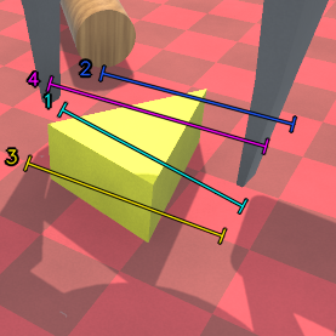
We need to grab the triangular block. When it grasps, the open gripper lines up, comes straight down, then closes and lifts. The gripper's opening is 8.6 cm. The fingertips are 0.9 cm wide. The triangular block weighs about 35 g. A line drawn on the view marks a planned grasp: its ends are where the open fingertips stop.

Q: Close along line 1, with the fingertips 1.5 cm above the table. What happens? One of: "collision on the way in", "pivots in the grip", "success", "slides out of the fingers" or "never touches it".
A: success
